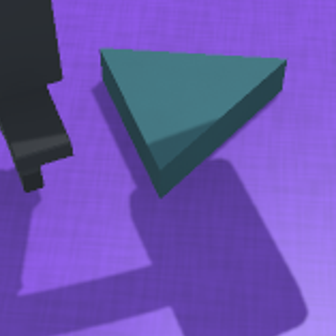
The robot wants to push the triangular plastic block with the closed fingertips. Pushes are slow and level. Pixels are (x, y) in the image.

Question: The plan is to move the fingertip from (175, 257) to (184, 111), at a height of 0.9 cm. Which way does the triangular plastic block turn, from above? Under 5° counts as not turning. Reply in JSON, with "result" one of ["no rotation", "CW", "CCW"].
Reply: {"result": "CW"}
